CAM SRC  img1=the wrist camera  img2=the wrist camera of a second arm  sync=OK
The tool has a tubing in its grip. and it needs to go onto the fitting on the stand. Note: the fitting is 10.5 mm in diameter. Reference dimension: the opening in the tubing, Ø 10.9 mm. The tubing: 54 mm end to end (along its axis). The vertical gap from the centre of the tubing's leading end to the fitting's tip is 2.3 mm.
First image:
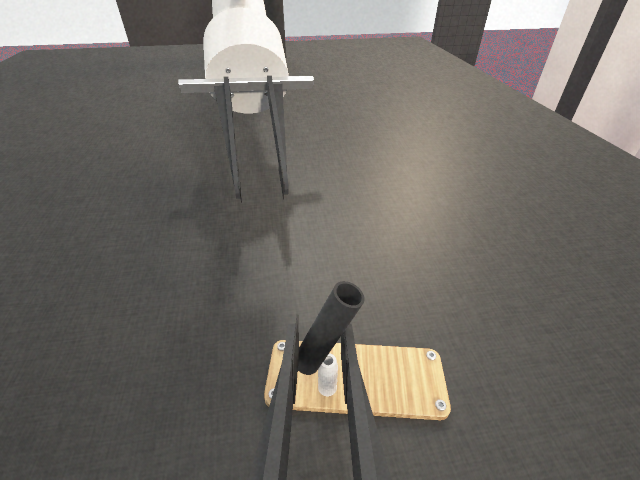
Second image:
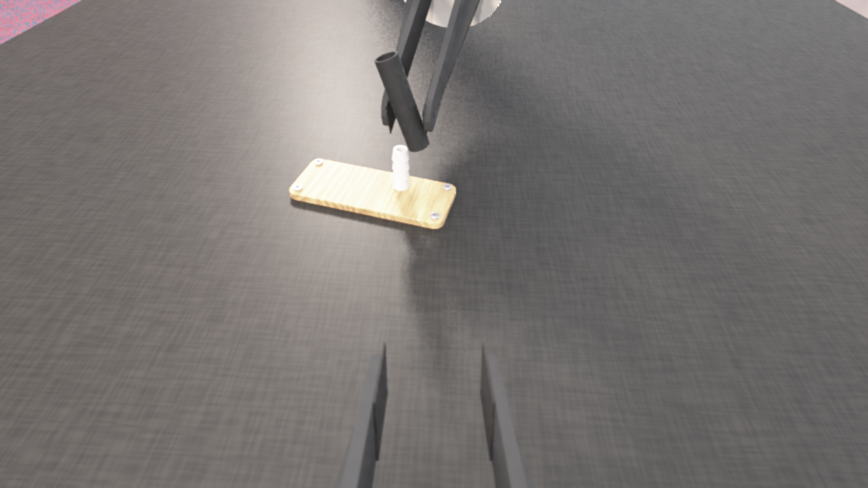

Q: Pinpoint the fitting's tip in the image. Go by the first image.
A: (328, 360)
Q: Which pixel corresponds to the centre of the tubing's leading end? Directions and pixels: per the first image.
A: (306, 362)
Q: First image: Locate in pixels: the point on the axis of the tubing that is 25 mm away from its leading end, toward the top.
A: (323, 334)
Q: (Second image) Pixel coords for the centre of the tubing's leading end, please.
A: (419, 146)
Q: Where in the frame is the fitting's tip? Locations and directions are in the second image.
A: (400, 149)
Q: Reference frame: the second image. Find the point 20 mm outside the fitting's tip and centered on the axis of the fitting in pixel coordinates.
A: (399, 118)
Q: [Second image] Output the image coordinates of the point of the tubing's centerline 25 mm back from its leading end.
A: (404, 107)
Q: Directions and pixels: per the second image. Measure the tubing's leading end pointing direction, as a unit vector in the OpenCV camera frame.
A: [0.30, 0.74, 0.60]
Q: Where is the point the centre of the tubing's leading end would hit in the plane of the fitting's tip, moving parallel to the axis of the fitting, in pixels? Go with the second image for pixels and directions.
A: (419, 149)
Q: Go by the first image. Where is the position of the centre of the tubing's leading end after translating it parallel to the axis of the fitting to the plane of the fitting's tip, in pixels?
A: (306, 364)
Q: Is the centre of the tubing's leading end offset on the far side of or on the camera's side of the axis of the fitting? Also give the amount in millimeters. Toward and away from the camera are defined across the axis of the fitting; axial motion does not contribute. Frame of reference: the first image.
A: 2.2 mm to the camera's side
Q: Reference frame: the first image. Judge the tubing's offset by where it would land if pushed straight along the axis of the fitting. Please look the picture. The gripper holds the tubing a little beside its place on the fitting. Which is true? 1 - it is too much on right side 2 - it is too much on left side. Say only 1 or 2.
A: 2
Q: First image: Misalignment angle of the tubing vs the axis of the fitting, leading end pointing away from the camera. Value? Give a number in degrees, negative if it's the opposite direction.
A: +1
